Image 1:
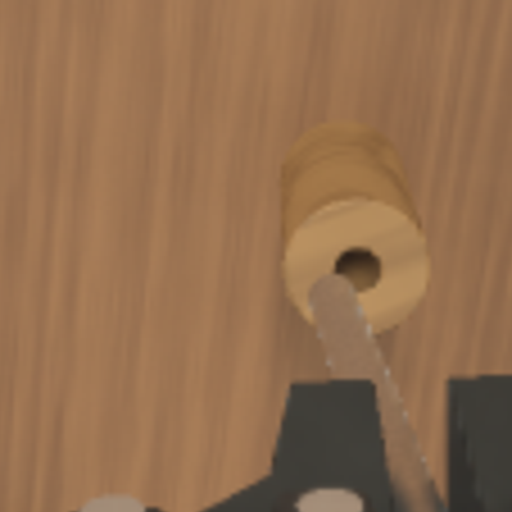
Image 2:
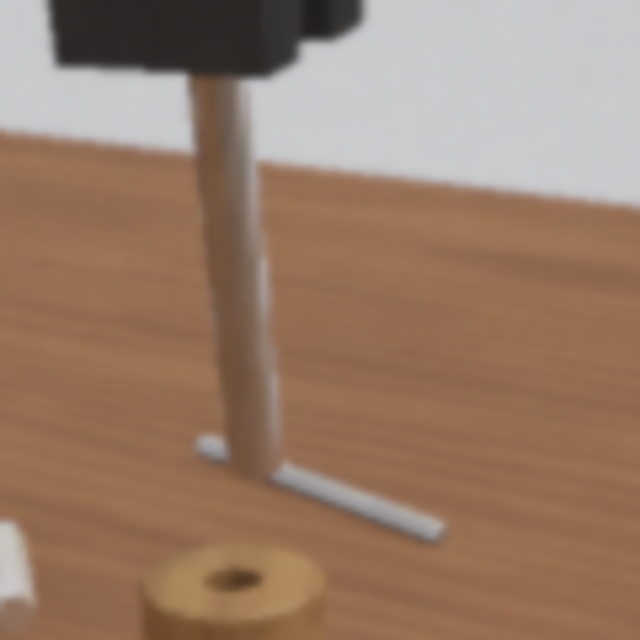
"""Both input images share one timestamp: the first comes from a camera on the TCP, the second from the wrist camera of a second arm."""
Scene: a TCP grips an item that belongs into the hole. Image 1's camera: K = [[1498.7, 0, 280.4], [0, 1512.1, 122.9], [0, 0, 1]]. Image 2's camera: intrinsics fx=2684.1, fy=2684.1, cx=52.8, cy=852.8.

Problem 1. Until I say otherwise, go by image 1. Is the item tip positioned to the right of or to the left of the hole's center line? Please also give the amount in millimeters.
left, 3.5 mm
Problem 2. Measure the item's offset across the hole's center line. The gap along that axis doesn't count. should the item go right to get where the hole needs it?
yes
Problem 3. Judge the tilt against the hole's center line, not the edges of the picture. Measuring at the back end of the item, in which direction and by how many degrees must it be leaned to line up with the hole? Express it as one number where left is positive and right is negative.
+6°
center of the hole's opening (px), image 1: (357, 271)
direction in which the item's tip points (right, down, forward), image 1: [-0.12, -0.30, 0.95]
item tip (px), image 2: (256, 466)
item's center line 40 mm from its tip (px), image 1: (400, 480)
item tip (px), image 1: (331, 296)
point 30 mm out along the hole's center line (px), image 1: (376, 383)
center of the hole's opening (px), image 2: (231, 578)
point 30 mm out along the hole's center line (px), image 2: (221, 274)
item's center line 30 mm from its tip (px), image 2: (225, 163)
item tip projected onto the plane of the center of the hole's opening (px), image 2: (258, 566)
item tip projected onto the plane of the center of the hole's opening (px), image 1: (327, 262)
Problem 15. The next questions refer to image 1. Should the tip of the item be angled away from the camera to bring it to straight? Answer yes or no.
yes
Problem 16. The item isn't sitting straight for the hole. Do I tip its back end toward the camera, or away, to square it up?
Toward
